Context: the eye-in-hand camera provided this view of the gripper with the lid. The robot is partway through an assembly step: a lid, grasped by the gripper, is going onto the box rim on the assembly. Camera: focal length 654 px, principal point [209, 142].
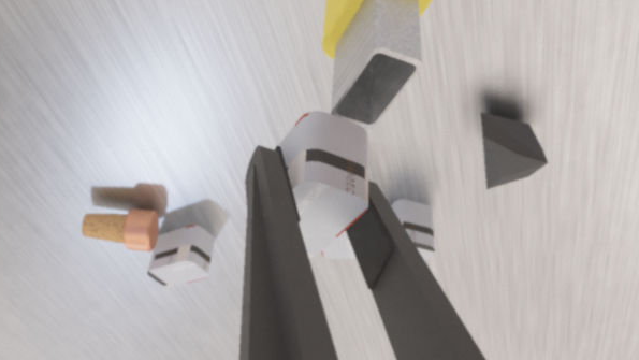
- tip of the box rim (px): [374, 90]
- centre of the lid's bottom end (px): [311, 153]
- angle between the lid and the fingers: 30°
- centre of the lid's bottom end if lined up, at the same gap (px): [373, 110]
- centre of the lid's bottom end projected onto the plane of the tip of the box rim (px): [313, 134]
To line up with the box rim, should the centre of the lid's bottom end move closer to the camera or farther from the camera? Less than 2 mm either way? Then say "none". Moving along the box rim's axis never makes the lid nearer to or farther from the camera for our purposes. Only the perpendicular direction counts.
closer
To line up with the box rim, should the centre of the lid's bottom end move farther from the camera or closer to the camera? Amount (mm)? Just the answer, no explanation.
closer, 16 mm
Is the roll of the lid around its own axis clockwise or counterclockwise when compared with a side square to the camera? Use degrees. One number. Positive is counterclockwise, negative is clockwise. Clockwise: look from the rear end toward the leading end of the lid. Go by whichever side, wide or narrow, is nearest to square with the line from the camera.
-26
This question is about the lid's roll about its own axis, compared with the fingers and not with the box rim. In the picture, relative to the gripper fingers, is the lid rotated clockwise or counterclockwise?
It's rotated clockwise.
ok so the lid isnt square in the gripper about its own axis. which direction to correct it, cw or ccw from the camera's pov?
ccw
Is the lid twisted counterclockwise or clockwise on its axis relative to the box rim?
clockwise
